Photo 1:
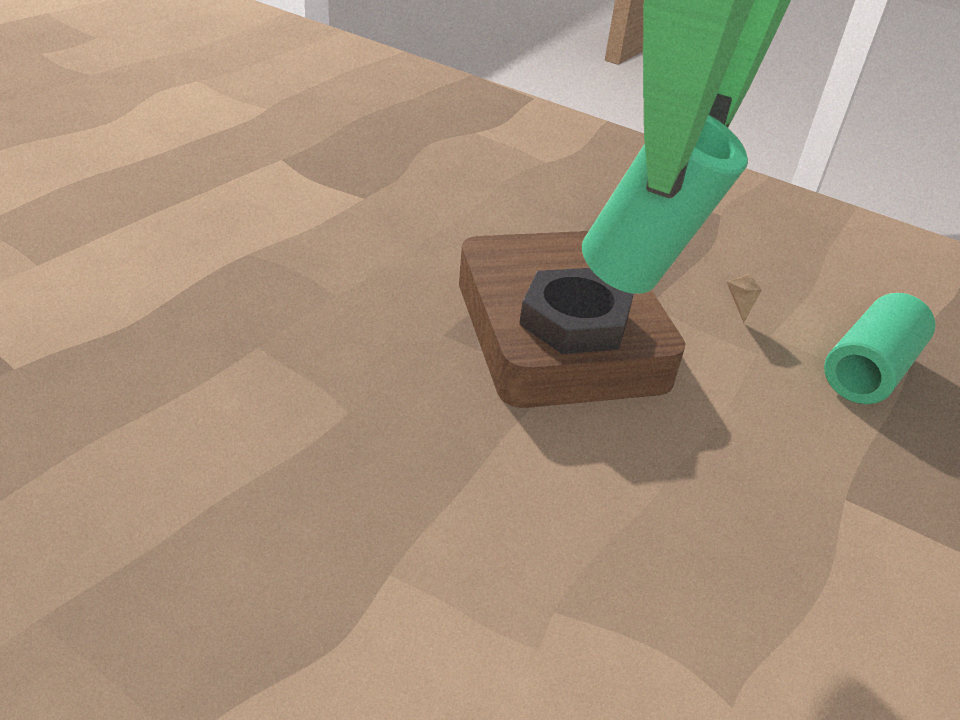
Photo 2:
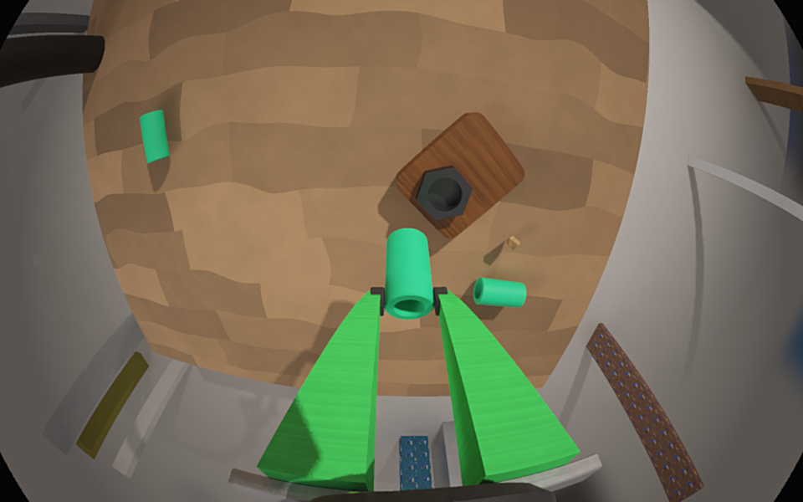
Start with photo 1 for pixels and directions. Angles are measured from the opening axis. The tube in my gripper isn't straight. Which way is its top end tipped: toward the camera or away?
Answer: Toward the camera.
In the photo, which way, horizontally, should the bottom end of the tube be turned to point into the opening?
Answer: Right
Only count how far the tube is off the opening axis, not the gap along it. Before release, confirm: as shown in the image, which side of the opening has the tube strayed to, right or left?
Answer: Right
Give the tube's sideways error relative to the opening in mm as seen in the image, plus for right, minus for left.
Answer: +11 mm
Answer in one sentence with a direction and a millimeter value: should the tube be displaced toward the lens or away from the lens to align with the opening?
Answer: It should be displaced 36 mm away from the lens.
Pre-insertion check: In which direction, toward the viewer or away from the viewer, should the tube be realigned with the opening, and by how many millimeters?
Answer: Away from the viewer, 36 mm
